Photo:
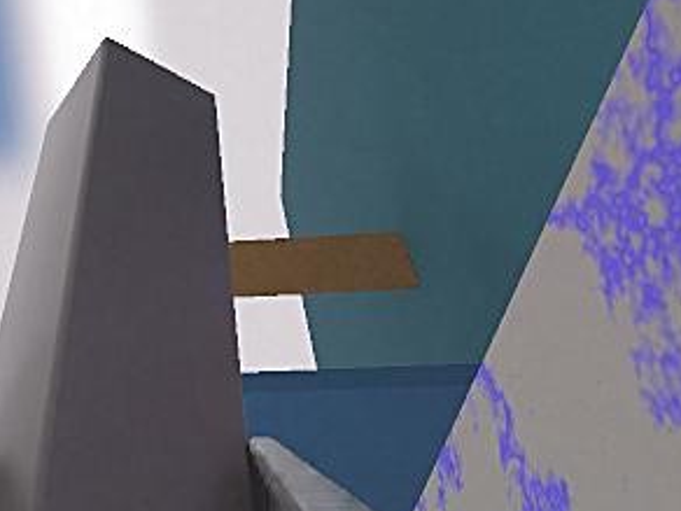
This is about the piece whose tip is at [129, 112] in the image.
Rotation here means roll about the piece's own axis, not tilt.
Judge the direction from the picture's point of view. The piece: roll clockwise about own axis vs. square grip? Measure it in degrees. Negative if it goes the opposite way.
30.8
